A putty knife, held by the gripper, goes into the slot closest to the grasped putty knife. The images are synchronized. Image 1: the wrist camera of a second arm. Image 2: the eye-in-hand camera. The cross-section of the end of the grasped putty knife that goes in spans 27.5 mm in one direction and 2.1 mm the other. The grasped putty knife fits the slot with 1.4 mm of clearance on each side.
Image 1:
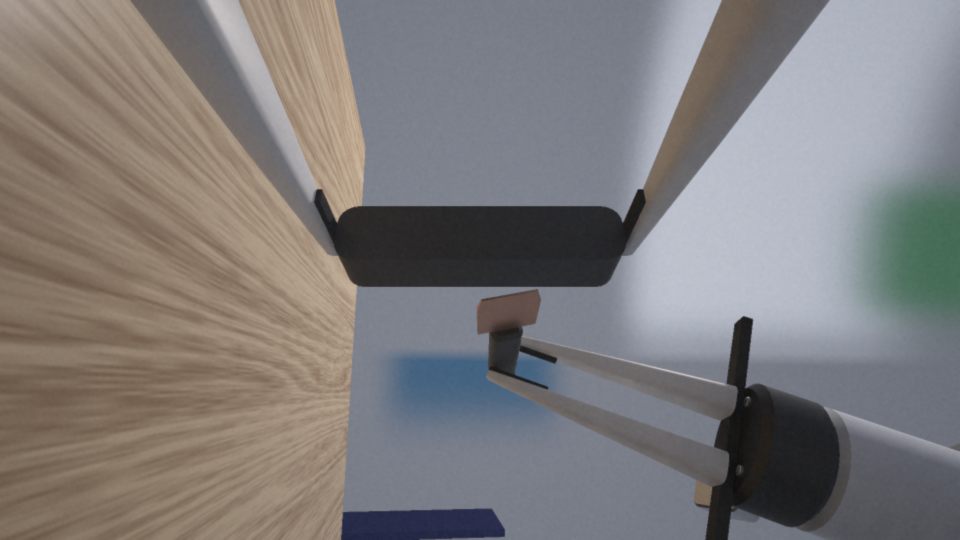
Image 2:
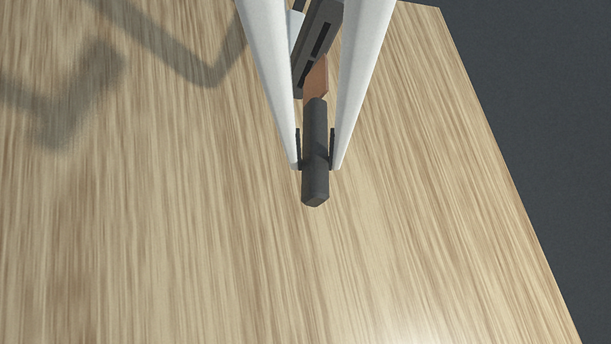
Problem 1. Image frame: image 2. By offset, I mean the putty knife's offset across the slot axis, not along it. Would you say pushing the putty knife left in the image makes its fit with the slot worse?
Yes

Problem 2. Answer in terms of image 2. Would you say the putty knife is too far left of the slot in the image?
Yes

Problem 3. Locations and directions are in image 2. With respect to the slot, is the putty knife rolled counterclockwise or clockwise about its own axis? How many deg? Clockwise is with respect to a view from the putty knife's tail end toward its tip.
Clockwise, 11 degrees

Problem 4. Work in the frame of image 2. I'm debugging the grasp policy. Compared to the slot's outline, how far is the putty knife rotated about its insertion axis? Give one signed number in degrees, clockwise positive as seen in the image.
11°

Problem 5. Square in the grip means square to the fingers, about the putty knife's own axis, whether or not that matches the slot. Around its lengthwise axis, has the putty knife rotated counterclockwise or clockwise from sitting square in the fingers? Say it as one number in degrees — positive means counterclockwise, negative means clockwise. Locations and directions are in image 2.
-32

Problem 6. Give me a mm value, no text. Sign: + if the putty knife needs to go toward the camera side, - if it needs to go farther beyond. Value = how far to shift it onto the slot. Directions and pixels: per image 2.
1.8

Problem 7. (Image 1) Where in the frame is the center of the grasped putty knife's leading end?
[509, 295]

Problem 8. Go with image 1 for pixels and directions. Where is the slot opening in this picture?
[520, 261]

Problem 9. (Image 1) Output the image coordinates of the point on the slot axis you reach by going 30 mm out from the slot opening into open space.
[515, 297]

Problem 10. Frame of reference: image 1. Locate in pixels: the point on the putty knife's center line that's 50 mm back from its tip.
[504, 339]

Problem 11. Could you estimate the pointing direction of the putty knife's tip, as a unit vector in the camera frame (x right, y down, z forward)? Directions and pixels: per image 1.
[0.00, -0.49, -0.87]

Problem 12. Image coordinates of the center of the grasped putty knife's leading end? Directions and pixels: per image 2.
[315, 65]

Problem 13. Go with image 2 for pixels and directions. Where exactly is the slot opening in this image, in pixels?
[319, 41]

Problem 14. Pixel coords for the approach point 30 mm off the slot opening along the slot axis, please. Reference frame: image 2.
[320, 71]

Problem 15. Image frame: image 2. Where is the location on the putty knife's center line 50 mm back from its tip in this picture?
[315, 124]

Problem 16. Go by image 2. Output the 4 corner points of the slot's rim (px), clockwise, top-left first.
[324, 21], [331, 23], [315, 58], [309, 56]

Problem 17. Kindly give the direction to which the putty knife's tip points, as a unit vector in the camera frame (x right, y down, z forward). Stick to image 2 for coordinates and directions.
[0.02, -0.86, 0.51]

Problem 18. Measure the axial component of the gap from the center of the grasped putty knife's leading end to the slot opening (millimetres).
22.8 mm

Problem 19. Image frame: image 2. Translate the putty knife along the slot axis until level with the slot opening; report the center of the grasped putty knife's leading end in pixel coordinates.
[315, 43]

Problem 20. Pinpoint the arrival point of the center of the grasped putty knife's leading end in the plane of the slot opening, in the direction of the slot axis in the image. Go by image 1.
[513, 267]

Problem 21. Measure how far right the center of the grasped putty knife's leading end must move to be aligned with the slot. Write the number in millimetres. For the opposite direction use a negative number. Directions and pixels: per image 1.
2.5
